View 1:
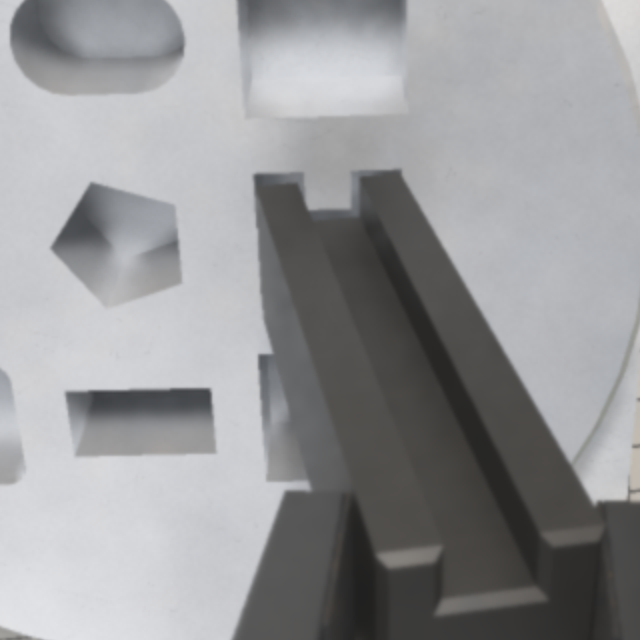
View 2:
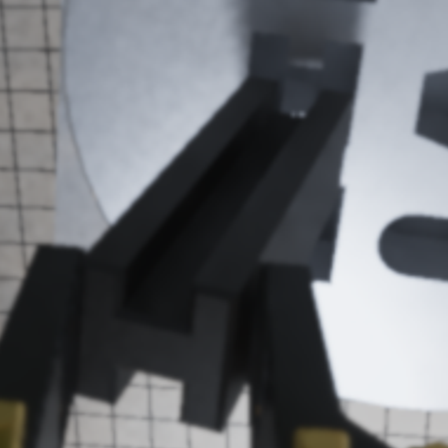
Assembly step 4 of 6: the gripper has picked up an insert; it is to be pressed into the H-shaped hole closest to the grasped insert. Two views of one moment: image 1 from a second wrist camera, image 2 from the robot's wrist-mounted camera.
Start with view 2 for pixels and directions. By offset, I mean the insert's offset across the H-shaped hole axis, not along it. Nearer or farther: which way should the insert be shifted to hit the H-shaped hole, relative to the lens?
Nearer
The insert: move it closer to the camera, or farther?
Closer
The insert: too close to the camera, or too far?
Too far
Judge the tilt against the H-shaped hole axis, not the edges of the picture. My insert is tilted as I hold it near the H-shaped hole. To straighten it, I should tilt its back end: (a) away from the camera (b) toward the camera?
a
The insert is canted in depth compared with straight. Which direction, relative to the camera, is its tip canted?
Away from the camera
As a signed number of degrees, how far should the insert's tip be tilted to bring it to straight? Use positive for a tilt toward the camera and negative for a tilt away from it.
+2°
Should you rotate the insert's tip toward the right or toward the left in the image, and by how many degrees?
Toward the left, 10°
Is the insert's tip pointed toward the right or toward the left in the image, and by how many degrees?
Toward the right, 10°
